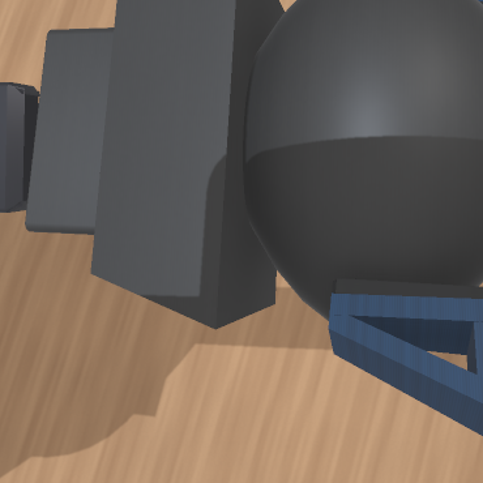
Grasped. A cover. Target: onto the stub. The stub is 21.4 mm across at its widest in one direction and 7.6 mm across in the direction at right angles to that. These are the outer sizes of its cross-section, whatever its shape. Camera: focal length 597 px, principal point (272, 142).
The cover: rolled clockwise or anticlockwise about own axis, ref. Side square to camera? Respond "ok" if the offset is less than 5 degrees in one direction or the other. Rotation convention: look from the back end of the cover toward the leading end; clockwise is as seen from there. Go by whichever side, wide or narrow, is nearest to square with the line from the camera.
clockwise
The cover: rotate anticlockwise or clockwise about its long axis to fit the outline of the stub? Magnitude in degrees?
anticlockwise, 8.9 degrees
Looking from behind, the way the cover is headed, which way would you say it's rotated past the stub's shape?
Clockwise.
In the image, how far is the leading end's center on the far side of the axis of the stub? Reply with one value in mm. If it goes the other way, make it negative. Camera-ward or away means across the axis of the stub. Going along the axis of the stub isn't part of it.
1
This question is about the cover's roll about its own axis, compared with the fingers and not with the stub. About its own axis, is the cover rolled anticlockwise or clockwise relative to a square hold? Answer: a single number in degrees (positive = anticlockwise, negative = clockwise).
31.0
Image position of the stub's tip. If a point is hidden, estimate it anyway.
(30, 147)
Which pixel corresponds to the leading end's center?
(66, 136)
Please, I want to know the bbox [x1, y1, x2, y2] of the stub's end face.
[19, 87, 41, 207]
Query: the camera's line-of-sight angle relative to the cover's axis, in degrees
58.4 degrees
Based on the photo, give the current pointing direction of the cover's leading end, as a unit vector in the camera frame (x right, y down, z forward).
[-0.98, -0.01, 0.22]
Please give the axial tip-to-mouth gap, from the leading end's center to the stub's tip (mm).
6 mm
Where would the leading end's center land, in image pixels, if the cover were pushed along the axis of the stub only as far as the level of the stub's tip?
(32, 136)
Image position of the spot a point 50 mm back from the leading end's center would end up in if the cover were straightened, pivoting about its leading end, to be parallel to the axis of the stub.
(371, 139)
